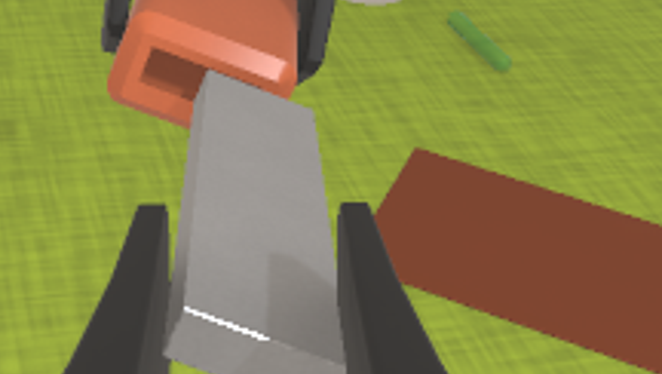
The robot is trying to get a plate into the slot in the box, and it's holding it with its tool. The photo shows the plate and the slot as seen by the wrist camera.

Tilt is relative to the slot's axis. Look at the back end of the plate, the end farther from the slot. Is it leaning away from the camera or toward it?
Toward it
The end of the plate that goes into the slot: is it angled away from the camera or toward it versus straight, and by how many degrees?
Away from the camera, 8°
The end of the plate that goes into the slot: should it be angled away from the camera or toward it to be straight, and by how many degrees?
Toward the camera, 8°
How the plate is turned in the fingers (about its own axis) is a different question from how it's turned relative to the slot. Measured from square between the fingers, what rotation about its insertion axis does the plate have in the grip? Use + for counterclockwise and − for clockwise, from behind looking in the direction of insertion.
-23°
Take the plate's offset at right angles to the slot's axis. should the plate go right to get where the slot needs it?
no
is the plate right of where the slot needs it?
yes
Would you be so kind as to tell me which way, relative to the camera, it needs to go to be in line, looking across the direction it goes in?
Toward the camera
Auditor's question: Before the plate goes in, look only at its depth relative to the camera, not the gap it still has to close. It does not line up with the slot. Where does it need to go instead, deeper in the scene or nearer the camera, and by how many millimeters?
Nearer the camera, 1.9 mm
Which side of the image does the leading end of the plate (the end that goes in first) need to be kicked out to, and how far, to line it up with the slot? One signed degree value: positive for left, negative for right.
-2°
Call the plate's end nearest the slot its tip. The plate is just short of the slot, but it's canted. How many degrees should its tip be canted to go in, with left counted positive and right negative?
-2°
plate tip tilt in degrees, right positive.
-2
